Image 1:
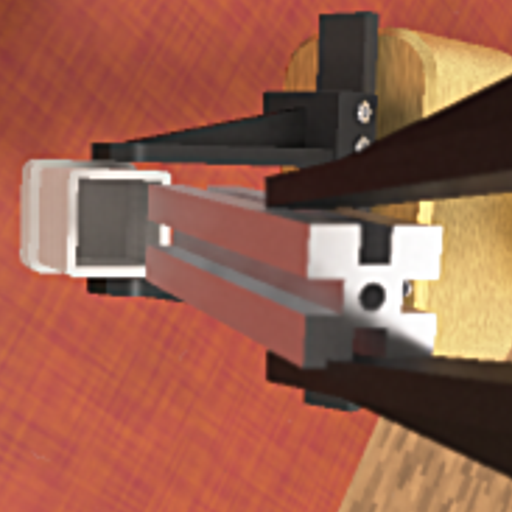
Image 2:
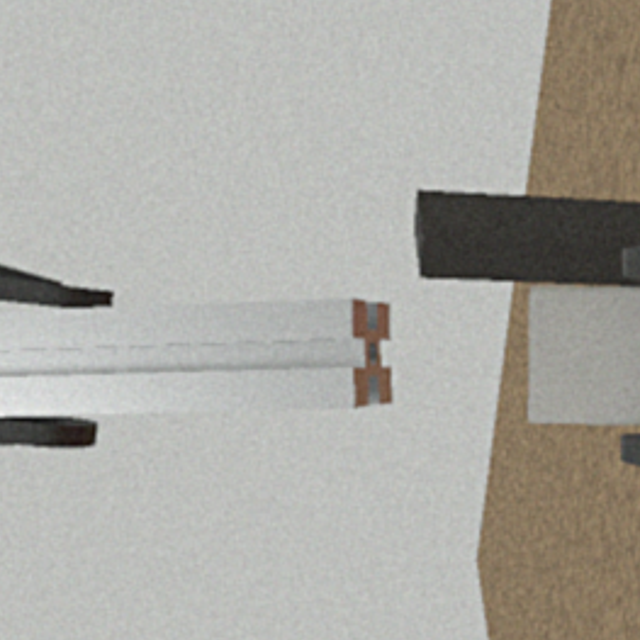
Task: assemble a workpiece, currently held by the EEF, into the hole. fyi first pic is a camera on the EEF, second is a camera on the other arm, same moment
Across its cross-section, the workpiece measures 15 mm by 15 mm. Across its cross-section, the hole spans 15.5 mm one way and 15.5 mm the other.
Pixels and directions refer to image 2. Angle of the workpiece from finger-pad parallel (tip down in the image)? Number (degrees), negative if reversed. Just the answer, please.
-8
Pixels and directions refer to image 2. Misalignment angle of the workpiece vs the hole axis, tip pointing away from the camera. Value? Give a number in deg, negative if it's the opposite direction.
-4
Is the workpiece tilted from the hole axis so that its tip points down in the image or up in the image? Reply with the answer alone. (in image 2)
up
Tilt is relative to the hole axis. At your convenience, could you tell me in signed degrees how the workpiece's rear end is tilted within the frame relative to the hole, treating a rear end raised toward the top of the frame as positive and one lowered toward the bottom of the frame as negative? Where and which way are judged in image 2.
-2°
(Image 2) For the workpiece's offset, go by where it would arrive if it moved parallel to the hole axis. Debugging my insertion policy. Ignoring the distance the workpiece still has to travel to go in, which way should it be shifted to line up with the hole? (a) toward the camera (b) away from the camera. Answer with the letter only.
b
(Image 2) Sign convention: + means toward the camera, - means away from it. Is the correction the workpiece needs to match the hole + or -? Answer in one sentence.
The correction is -.
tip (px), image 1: (192, 232)
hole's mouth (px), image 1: (119, 223)
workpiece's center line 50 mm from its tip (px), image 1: (317, 277)
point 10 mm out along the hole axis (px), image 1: (137, 227)
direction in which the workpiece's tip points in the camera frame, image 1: [-0.27, -0.12, 0.96]
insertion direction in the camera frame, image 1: [-0.34, -0.08, 0.94]
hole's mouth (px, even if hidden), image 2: (538, 354)
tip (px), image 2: (373, 353)
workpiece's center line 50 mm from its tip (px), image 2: (61, 362)
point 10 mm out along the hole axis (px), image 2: (470, 353)
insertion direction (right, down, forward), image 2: [0.99, 0.01, -0.13]
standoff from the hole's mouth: 23 mm
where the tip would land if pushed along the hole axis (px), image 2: (533, 354)
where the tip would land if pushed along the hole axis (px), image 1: (145, 224)
